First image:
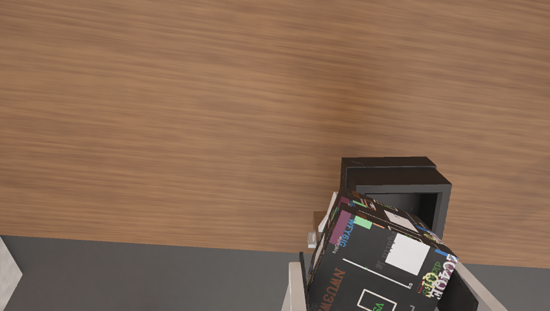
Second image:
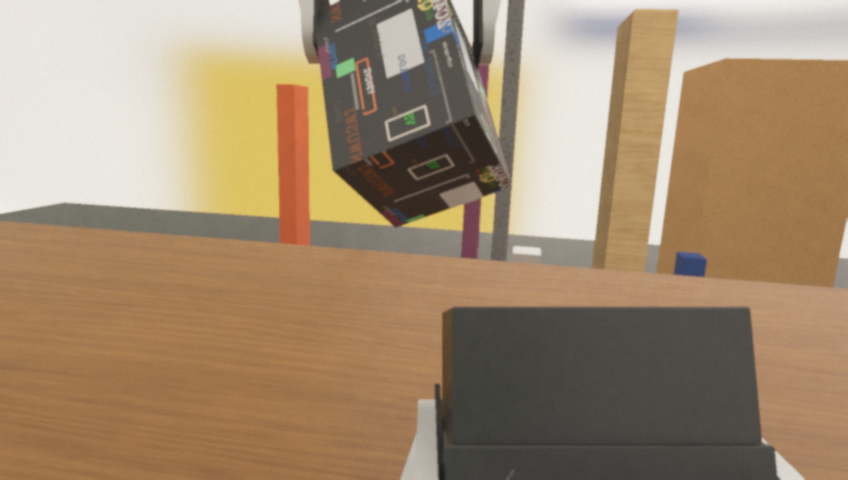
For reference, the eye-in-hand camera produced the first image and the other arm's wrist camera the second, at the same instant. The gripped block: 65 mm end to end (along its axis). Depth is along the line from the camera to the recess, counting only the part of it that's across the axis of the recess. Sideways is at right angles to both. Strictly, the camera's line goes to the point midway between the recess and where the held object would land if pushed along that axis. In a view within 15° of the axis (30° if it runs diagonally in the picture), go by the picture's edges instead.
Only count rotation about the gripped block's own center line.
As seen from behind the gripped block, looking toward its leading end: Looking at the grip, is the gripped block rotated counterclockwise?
no
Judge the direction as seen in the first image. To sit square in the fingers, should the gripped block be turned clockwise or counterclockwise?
counterclockwise
